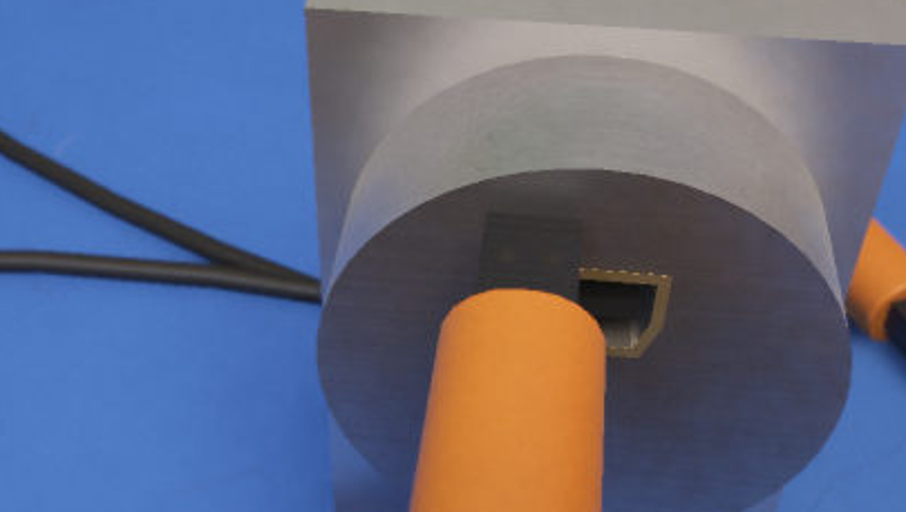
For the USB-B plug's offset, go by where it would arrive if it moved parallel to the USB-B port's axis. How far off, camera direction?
8.8 mm too close to the camera.
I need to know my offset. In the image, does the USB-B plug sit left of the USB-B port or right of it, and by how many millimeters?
Left of it, 6.5 mm
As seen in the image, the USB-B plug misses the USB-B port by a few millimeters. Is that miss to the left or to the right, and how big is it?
To the left, 6.5 mm
